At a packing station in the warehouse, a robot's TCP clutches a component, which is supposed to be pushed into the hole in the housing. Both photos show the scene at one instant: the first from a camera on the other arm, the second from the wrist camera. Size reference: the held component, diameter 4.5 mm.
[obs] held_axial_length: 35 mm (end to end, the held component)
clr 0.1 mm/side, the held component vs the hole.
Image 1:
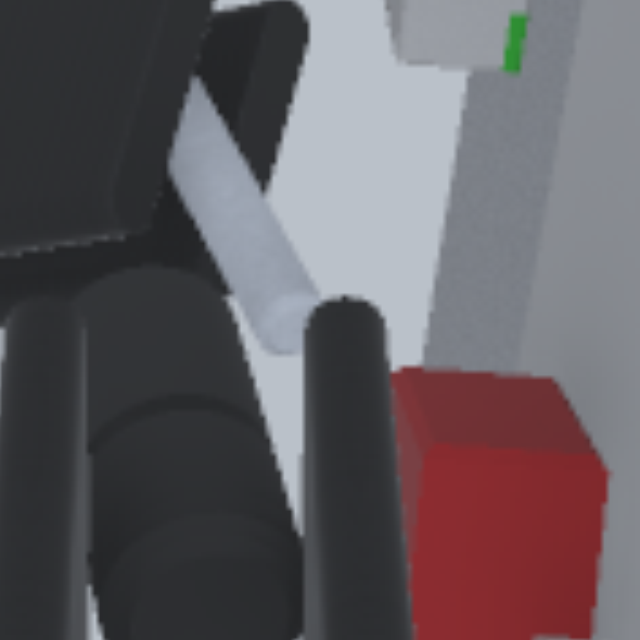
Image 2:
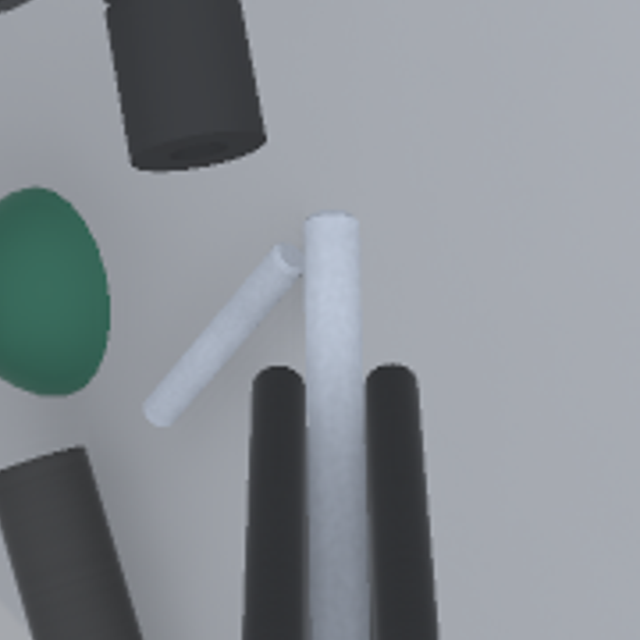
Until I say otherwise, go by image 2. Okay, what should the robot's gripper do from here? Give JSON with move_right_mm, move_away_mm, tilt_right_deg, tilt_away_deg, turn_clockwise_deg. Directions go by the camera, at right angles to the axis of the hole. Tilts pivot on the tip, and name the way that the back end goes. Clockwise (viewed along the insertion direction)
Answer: {"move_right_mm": -9.3, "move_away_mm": -4.4, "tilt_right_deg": 10, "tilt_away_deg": 3, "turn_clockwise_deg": 0}
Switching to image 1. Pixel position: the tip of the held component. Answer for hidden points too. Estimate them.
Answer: (296, 330)
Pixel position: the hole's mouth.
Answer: (143, 350)
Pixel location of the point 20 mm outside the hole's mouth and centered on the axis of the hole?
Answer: (99, 167)
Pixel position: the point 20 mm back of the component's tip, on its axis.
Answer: (192, 140)
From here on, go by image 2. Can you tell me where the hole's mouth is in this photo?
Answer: (198, 151)
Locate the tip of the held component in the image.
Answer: (331, 214)
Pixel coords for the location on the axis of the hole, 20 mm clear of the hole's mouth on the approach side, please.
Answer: (244, 405)
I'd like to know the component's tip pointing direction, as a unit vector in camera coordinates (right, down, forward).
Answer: [-0.02, -0.95, 0.32]
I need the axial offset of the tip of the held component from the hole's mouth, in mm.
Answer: 6 mm
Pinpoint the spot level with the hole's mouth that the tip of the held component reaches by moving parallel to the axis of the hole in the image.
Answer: (317, 143)
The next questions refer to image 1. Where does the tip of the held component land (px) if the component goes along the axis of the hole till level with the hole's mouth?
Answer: (314, 389)
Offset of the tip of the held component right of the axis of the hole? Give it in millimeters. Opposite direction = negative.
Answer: +9
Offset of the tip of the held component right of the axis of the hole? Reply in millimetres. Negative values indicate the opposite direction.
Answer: +9
